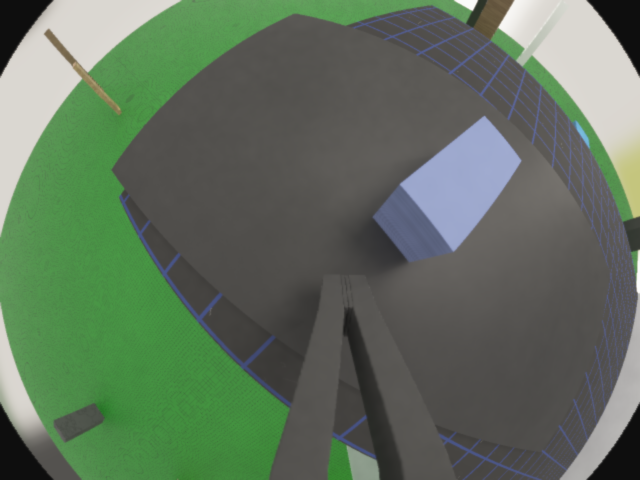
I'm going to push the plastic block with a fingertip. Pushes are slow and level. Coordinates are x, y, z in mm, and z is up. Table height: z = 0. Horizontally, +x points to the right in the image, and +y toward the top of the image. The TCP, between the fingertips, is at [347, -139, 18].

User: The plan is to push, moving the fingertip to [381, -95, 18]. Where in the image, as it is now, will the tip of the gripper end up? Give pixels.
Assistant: [403, 205]

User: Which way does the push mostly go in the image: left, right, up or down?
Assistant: up

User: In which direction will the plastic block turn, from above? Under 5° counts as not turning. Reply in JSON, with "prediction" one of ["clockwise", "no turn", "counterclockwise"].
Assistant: {"prediction": "clockwise"}

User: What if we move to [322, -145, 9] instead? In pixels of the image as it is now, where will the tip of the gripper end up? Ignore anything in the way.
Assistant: [292, 301]
